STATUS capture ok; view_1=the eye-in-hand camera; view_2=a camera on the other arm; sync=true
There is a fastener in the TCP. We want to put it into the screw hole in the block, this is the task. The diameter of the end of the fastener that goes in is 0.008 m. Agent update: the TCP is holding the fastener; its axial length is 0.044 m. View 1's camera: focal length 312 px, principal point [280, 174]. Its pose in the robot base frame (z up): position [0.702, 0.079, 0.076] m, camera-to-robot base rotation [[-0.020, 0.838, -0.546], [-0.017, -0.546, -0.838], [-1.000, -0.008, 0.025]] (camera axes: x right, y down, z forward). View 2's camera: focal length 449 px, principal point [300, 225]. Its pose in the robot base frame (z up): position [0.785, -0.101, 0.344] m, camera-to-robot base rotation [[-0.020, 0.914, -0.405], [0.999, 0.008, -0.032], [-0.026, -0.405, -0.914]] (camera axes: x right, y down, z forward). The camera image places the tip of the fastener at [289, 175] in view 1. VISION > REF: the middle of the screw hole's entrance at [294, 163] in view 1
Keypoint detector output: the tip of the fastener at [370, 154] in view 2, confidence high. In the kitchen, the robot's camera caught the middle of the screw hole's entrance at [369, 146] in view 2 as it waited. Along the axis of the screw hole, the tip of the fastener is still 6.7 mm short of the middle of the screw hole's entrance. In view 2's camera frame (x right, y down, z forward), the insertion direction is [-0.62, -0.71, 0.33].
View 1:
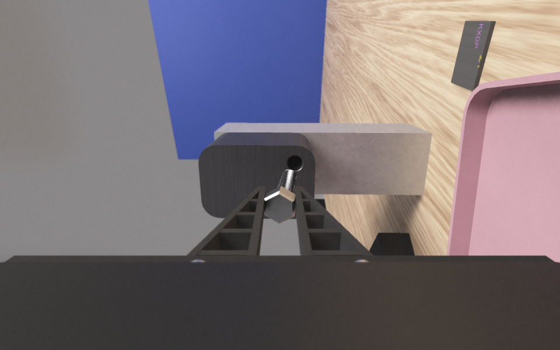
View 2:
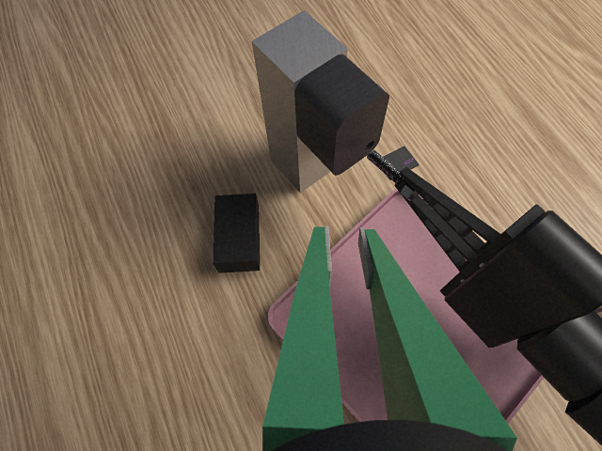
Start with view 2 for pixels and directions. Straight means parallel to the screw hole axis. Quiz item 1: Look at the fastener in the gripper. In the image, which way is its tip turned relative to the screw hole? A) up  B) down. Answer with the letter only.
B
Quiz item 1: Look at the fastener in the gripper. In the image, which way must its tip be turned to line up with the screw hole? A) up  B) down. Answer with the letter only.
A
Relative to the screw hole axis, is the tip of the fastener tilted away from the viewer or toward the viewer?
away
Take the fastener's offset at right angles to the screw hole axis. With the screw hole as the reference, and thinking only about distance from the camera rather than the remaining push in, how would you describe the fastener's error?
Closer to the camera than the target
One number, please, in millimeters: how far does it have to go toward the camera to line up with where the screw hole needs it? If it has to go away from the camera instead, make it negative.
-5 mm
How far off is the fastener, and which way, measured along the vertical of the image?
3 mm toward the bottom
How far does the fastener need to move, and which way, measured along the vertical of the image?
3 mm toward the top
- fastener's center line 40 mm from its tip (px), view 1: [280, 204]
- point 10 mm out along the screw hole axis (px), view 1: [295, 168]
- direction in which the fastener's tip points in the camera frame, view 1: [0.13, -0.30, 0.95]
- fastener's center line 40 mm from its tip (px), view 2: [411, 190]
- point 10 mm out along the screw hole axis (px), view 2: [378, 155]
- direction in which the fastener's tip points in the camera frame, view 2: [-0.61, -0.67, 0.42]
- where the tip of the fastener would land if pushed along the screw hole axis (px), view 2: [364, 147]
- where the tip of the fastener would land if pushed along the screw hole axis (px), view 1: [289, 172]
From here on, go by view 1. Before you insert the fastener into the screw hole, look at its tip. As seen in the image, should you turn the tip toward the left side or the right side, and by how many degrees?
The left side, 5.8 degrees
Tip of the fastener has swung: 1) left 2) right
2
